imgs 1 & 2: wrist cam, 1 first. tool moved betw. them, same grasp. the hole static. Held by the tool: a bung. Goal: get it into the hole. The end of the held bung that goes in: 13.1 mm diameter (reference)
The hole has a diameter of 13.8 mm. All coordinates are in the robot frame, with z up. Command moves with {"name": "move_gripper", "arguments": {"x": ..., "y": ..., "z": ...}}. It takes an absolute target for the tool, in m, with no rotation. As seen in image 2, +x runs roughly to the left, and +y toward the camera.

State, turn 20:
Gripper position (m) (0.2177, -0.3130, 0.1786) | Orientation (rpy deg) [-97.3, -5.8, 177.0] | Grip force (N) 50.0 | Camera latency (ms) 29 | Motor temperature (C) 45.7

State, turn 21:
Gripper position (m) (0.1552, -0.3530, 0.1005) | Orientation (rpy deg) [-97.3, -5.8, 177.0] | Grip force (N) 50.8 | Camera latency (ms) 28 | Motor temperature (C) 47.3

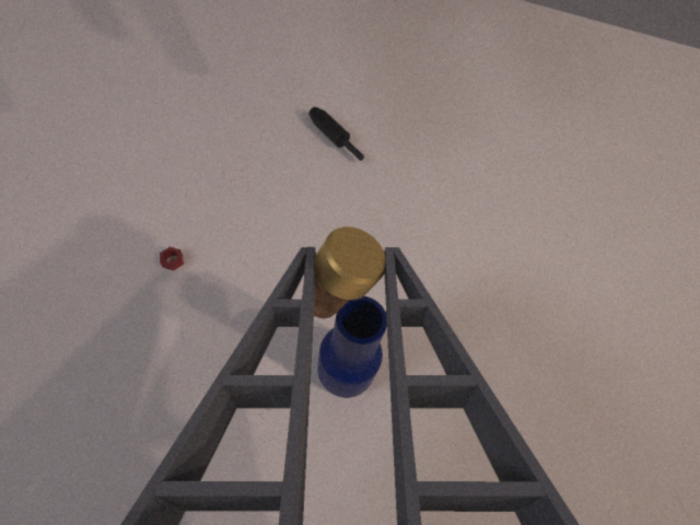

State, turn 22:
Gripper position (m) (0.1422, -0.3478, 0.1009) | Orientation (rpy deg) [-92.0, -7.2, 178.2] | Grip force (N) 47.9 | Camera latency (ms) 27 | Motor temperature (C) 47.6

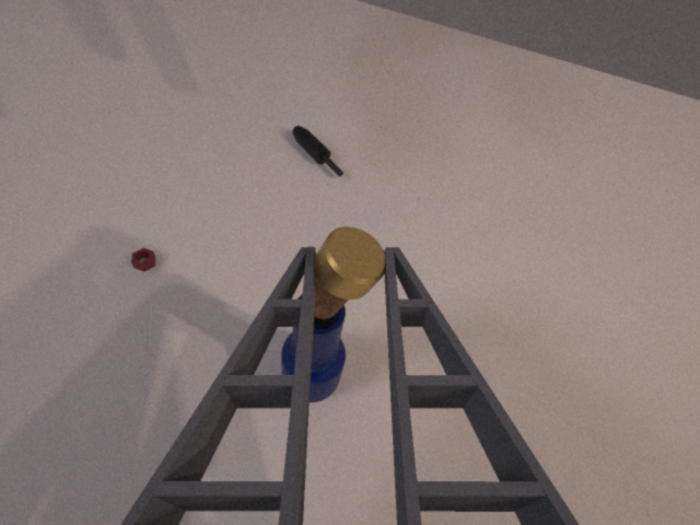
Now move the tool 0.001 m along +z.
{"name": "move_gripper", "arguments": {"x": 0.1422, "y": -0.3478, "z": 0.1019}}
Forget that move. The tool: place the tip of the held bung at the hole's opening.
{"name": "move_gripper", "arguments": {"x": 0.1422, "y": -0.3475, "z": 0.0955}}
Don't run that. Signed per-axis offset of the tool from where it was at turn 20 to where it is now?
(-0.0755, -0.0348, -0.0777)
